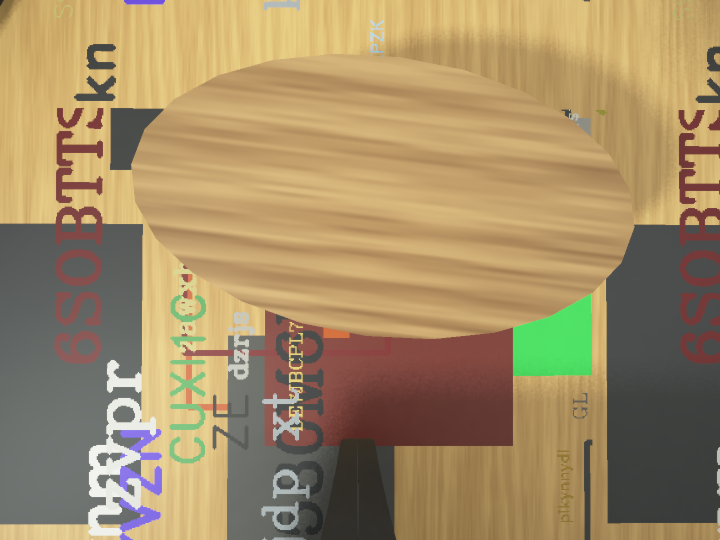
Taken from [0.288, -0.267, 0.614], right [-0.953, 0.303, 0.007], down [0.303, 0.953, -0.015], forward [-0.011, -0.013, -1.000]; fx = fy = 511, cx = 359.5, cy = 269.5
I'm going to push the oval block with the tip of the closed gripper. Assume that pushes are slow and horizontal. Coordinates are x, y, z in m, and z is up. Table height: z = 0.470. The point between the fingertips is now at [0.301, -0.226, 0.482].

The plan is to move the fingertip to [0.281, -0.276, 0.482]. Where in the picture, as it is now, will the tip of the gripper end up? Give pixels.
[373, 235]

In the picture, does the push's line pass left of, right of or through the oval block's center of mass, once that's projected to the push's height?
Through it

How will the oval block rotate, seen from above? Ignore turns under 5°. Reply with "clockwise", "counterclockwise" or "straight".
straight
